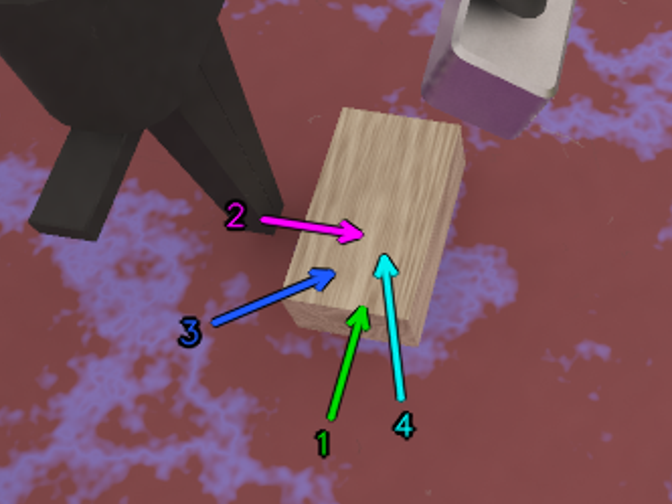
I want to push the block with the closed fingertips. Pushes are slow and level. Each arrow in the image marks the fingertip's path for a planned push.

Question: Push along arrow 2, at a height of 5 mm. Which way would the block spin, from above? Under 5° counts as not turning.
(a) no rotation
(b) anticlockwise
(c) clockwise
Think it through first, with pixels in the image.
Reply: The push goes from (263, 219) to (358, 234).
In the image, it goes mostly right.
The center of mass is at (379, 225). Projected to the push's height, it's at (383, 235).
The push's line passes through the center of mass.
Pushing right, through the center of mass, slides it with almost no turn.
Answer: a
